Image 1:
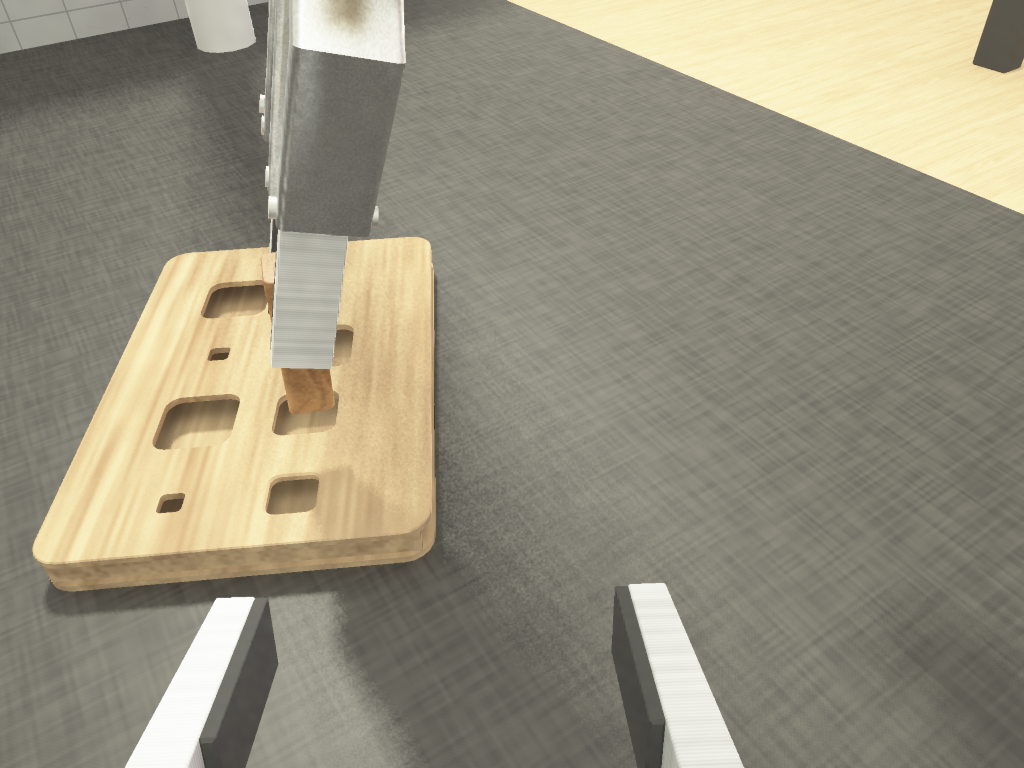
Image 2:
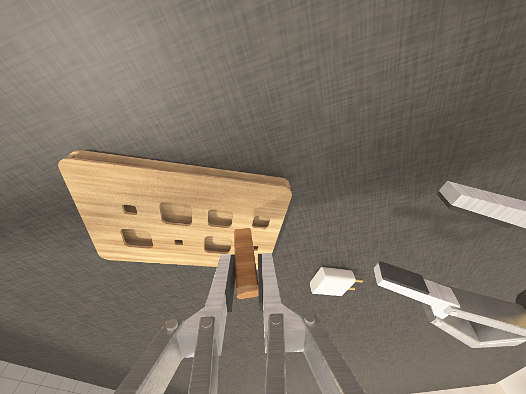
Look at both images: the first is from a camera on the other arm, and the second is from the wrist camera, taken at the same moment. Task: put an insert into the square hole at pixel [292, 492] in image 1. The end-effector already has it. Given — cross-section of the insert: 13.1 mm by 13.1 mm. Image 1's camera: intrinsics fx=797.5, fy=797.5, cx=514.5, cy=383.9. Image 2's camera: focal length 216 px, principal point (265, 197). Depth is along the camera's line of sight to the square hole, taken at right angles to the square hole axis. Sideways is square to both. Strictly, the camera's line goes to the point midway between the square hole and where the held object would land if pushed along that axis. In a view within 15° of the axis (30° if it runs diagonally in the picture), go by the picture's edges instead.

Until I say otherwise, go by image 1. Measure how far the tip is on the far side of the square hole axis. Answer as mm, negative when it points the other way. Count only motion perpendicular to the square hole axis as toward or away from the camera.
13.5

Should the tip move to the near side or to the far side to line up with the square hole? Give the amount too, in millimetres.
13.5 mm to the near side

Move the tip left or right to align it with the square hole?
Left

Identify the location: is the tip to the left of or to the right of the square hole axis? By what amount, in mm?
13.0 mm right
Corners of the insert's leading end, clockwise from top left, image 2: (233, 229), (250, 227), (251, 239), (234, 241)

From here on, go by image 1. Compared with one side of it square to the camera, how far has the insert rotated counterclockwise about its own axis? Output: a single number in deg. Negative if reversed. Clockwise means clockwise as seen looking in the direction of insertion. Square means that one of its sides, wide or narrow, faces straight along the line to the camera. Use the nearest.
-2

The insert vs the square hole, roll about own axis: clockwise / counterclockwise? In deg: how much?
11° counterclockwise

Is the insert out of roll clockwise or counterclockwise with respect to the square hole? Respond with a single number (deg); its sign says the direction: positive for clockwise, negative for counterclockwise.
-11
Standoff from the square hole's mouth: 22.7 mm
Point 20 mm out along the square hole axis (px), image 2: (262, 240)
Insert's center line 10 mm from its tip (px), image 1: (306, 372)
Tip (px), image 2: (242, 234)

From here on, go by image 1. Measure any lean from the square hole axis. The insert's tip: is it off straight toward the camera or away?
Away, by 6°.

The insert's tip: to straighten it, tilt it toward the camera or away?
Toward, by 6°.
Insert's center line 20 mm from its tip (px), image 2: (244, 254)
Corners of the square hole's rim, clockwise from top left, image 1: (270, 476), (319, 472), (314, 509), (263, 514)
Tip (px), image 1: (310, 396)
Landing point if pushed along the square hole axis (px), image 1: (325, 450)
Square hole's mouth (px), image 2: (261, 223)
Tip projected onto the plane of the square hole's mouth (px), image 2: (243, 214)
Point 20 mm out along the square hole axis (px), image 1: (276, 445)

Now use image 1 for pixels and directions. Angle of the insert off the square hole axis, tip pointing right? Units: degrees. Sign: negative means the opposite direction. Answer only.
-3

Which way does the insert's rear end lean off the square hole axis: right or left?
Right

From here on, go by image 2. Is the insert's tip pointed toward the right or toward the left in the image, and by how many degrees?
Toward the left, 5°

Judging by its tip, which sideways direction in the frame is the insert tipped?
Left
